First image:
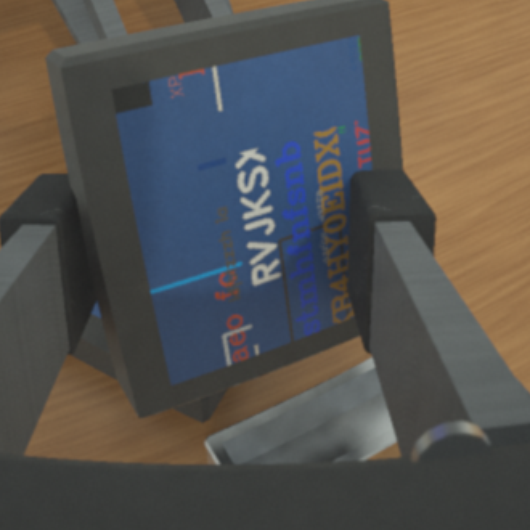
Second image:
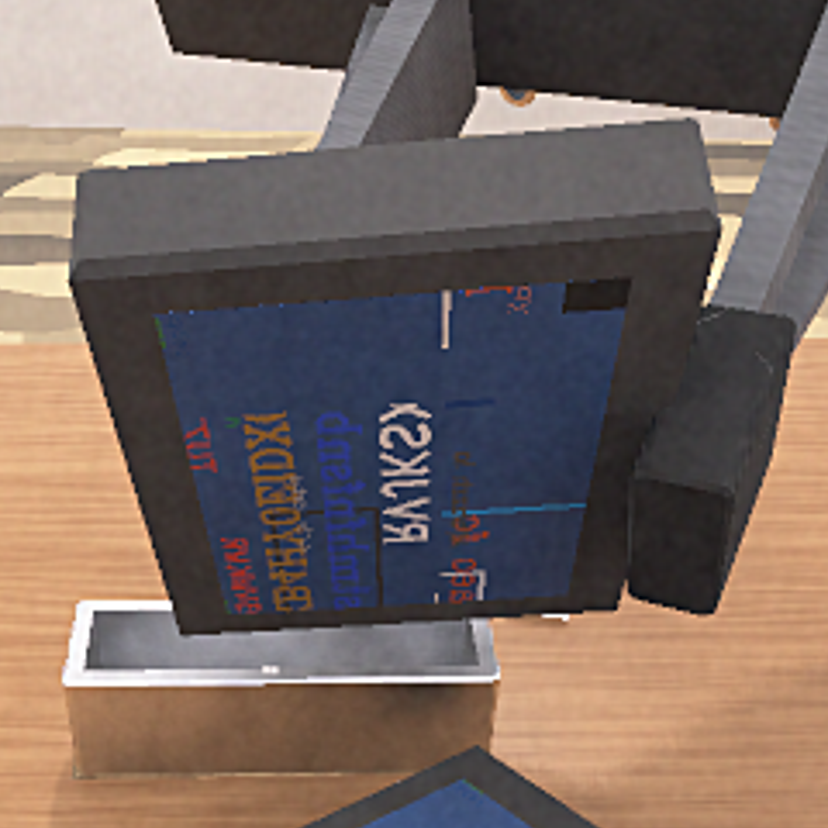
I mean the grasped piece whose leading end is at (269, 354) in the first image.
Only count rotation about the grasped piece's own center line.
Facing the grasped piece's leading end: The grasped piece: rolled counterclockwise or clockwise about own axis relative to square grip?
clockwise
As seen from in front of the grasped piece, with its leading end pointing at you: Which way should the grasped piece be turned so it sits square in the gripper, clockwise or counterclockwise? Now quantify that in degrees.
counterclockwise, 25 deg
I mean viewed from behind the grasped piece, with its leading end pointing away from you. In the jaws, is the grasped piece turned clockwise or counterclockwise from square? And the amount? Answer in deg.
counterclockwise, 25 deg
